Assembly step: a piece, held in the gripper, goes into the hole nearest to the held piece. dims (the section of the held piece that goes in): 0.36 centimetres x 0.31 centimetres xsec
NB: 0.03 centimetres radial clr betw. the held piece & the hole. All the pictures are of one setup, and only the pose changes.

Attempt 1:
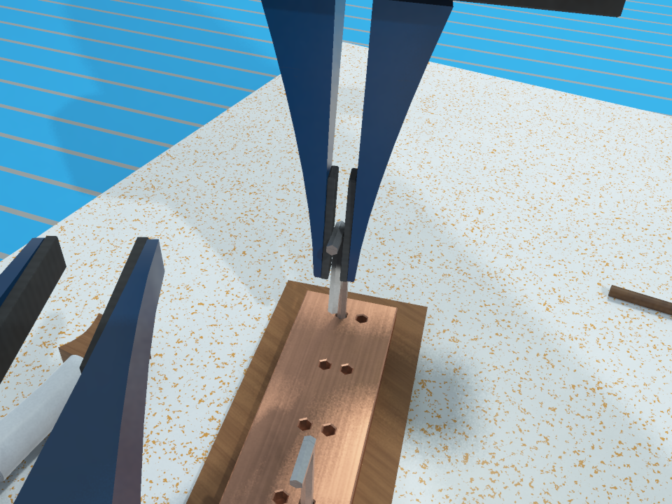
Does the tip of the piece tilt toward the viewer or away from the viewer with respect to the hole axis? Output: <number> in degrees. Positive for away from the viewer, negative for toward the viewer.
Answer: -3
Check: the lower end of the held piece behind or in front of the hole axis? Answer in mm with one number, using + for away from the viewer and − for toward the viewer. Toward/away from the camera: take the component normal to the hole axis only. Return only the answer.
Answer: +1.5
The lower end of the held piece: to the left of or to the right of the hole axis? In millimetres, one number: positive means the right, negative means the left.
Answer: +1.8
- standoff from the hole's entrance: 24.1 mm

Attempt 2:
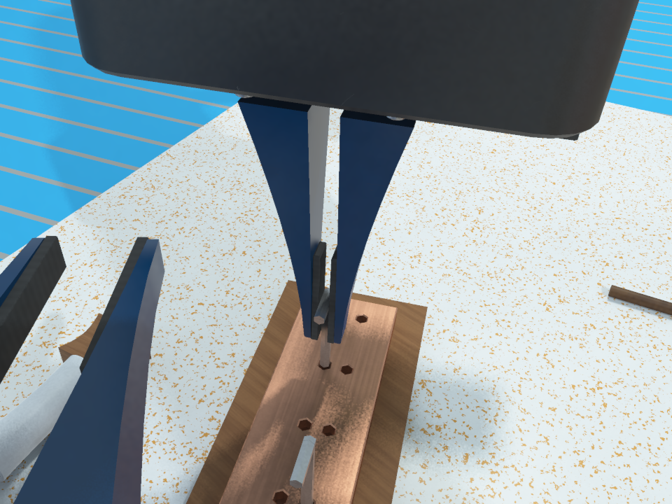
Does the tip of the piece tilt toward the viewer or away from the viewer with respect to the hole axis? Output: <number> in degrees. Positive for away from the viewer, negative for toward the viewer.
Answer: 0
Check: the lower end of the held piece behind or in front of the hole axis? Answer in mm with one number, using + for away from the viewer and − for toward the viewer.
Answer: 0.0
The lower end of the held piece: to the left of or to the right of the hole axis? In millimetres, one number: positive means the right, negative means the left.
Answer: 0.0
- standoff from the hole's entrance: 0.2 mm

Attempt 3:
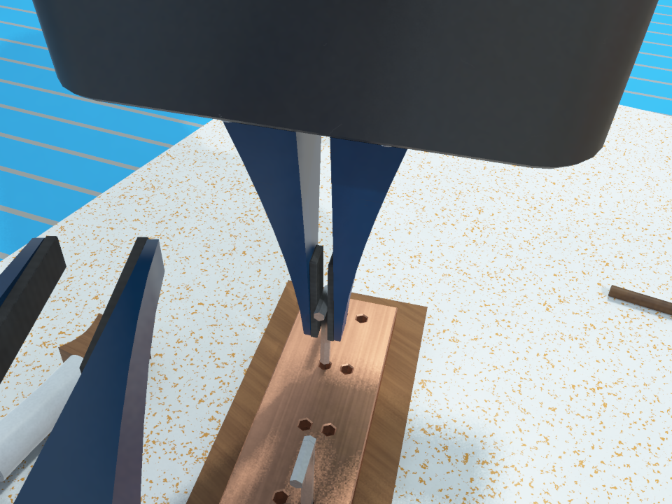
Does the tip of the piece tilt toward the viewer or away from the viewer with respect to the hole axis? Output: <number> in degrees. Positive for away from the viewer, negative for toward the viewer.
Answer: 0
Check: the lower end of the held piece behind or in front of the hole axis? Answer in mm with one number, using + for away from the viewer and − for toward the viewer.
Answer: 0.0
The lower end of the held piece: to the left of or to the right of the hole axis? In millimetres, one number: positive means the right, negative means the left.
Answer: 0.0
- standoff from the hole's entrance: 1.8 mm

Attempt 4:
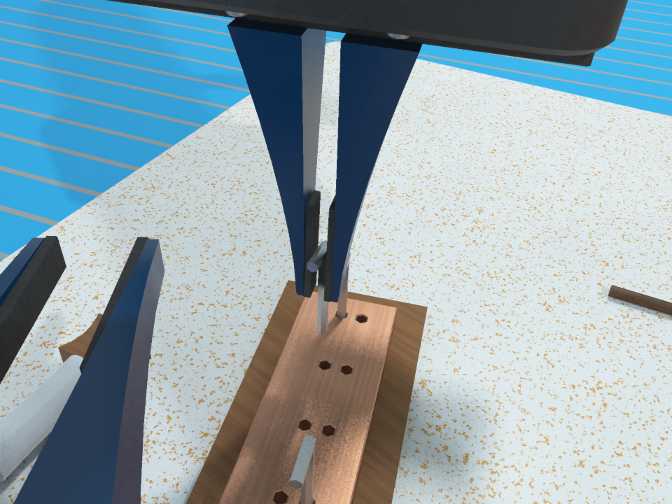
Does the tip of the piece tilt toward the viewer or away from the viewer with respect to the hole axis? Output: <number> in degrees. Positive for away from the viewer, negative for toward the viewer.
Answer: -7
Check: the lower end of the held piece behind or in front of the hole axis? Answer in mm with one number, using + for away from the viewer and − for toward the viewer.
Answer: -0.4
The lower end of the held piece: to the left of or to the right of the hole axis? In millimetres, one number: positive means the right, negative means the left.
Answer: -1.3
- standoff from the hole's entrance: 16.6 mm

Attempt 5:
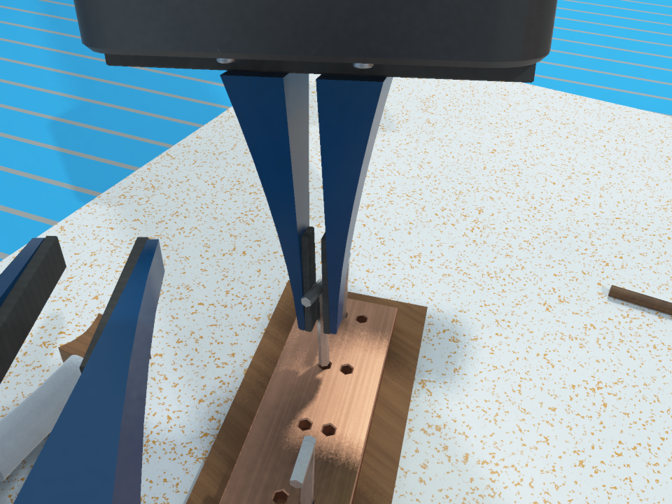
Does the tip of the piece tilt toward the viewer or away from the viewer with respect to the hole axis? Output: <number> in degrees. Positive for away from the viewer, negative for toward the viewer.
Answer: -10
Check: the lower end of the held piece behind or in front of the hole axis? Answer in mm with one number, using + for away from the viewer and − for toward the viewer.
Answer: -0.1
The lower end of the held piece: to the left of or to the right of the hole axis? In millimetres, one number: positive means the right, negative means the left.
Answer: -0.3
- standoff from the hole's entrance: 0.4 mm
